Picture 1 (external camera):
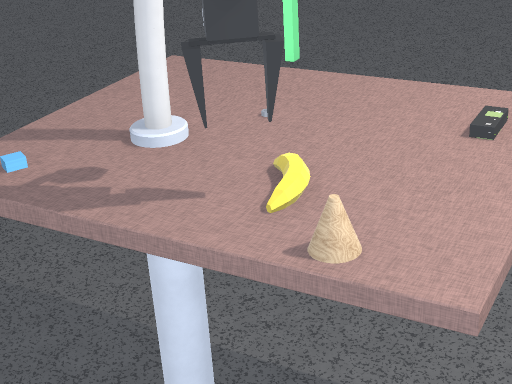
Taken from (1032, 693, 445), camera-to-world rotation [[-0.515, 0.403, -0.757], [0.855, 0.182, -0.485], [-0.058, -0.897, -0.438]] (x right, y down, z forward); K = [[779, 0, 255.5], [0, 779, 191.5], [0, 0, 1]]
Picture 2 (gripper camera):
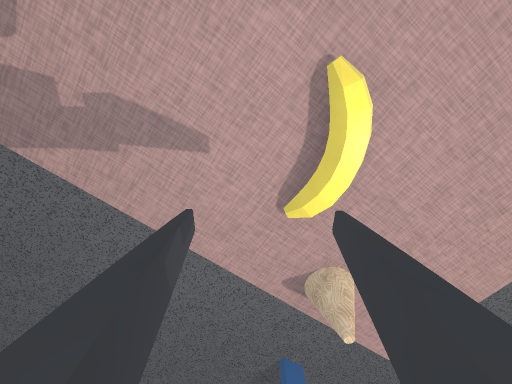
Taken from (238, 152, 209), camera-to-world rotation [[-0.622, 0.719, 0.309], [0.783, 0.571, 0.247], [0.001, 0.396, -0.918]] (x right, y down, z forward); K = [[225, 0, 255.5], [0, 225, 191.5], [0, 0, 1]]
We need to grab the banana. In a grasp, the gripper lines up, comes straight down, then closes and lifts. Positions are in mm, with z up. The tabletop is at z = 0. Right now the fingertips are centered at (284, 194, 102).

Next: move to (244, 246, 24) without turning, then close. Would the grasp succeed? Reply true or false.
false

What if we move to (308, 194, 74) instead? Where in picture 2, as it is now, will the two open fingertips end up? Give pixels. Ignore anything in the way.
(185, 222) and (295, 223)

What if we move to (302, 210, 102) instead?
(200, 254) and (330, 255)
